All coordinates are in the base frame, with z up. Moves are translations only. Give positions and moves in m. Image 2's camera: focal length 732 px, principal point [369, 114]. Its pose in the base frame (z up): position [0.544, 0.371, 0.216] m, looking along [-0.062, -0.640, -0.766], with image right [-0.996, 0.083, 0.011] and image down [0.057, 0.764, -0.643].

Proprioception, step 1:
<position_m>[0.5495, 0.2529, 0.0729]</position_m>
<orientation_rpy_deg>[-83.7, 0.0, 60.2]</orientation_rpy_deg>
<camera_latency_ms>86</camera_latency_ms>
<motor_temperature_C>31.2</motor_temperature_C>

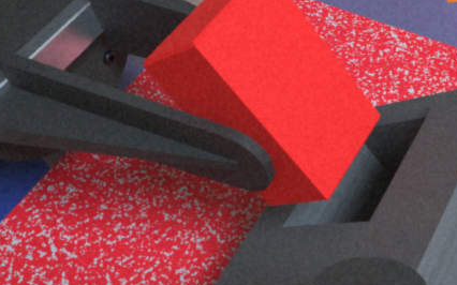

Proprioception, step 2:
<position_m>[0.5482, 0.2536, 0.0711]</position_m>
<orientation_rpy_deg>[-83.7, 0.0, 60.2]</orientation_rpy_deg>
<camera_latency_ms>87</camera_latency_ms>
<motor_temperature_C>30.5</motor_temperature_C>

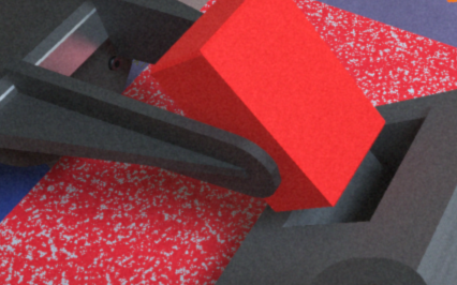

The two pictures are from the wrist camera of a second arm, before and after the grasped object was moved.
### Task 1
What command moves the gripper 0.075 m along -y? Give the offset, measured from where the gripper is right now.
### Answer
[0.0000, -0.0750, 0.0000]
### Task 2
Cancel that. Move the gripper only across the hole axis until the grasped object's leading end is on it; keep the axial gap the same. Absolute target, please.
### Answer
[0.5447, 0.2480, 0.0713]
